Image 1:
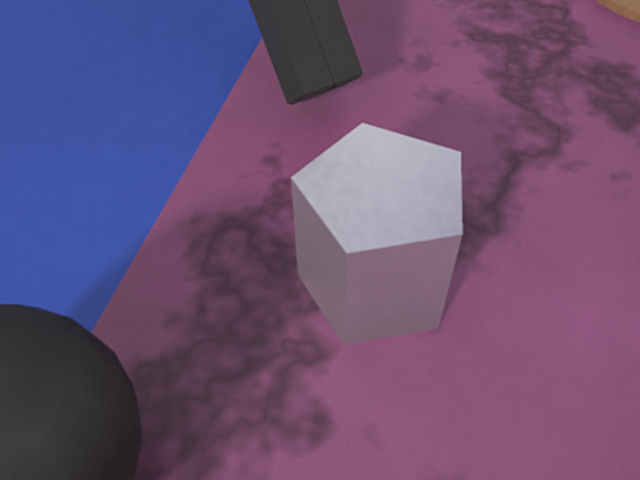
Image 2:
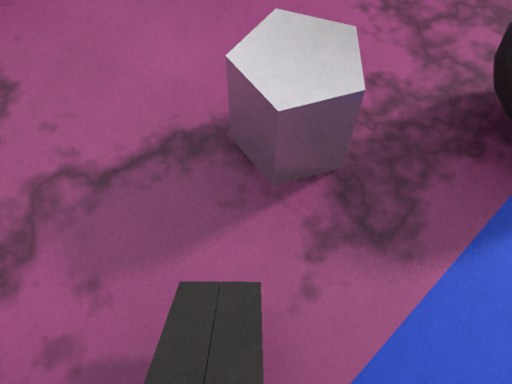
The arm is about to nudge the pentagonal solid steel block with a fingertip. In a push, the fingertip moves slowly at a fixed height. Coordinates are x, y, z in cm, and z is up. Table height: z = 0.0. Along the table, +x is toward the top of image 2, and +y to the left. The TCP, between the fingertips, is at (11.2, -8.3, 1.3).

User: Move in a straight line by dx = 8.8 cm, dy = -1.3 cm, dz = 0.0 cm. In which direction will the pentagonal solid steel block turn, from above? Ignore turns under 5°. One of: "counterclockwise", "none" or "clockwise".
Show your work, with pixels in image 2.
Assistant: The push goes from (220, 312) to (260, 95).
In image 2, it goes mostly up.
The center of mass is at (294, 101). Projected to the push's height, it's at (293, 118).
The push's line passes left of the center of mass.
Pushing up, left of the center of mass, turns it clockwise.
Answer: clockwise

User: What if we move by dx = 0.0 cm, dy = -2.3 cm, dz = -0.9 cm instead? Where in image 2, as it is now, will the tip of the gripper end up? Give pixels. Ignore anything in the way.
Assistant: (294, 320)
